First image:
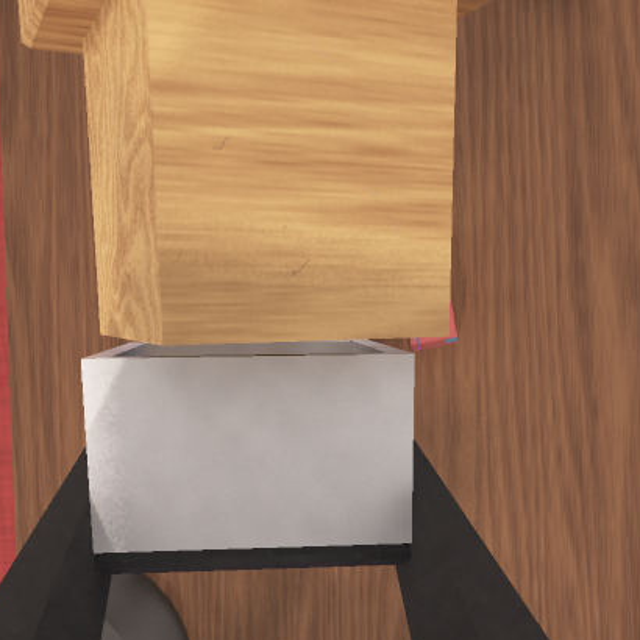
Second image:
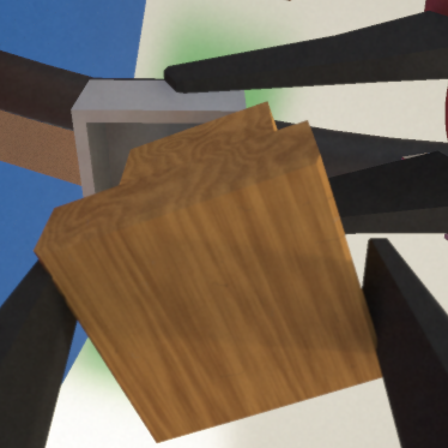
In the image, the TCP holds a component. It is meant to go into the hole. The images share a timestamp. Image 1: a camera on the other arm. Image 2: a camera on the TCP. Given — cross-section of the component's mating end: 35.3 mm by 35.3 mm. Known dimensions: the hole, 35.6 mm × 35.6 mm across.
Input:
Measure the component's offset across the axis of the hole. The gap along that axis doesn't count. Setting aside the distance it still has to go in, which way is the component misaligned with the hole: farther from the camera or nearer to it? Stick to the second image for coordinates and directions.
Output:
Nearer
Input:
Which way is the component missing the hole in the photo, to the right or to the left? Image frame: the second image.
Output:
It's missing it to the right.
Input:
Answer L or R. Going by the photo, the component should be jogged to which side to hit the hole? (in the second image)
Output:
L
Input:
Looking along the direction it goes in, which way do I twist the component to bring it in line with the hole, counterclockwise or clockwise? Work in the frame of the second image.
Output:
Twist it 20.2° clockwise.
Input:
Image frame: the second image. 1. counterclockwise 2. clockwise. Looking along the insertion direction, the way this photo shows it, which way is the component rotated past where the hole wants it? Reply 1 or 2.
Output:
1
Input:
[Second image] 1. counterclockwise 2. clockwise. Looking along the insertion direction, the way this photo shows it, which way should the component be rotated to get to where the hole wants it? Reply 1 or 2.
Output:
2
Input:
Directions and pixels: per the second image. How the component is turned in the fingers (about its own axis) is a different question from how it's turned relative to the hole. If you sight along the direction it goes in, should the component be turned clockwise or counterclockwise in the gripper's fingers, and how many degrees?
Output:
Clockwise, 20.2 degrees
